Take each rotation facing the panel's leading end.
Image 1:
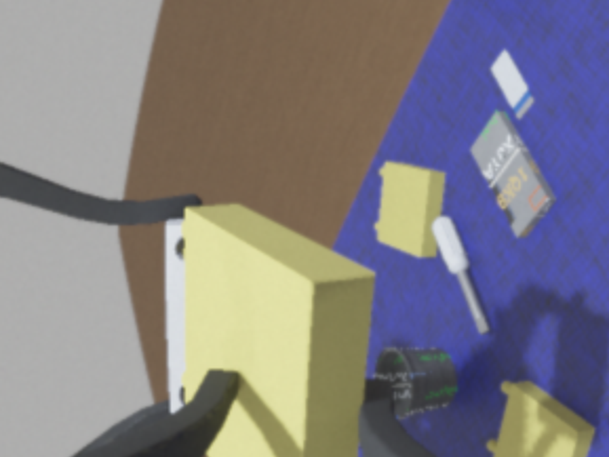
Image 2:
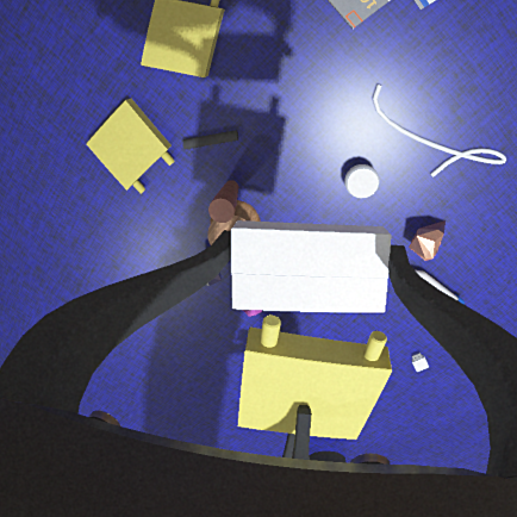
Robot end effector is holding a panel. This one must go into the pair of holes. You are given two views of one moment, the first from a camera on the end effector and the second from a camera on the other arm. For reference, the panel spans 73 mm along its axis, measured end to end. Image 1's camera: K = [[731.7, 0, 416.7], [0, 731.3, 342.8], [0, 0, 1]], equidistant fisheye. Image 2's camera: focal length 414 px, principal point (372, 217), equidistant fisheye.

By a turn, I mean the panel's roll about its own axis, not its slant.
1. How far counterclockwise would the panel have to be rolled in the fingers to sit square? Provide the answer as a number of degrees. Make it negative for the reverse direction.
-2
